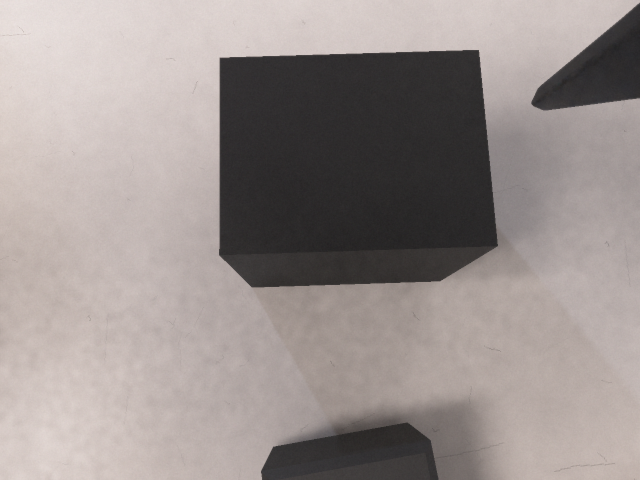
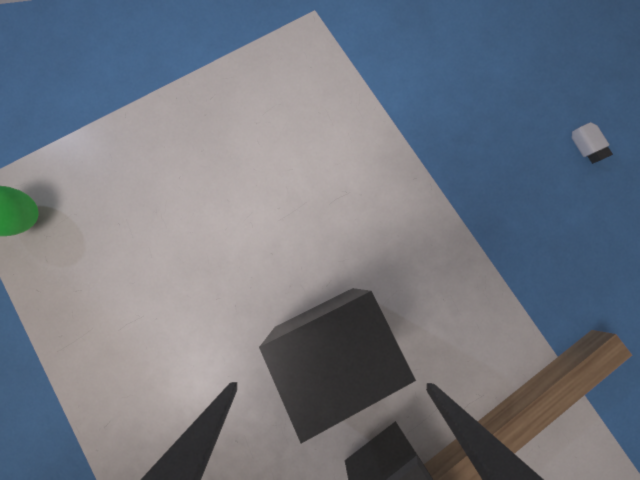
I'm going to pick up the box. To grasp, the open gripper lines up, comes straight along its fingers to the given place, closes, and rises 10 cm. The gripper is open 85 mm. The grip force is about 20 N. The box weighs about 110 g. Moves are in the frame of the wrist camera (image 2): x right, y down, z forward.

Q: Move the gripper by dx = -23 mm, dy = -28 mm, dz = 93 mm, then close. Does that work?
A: No

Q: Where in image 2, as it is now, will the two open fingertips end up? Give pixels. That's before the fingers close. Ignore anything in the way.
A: [243, 287] and [352, 289]

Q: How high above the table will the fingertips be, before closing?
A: 50 mm
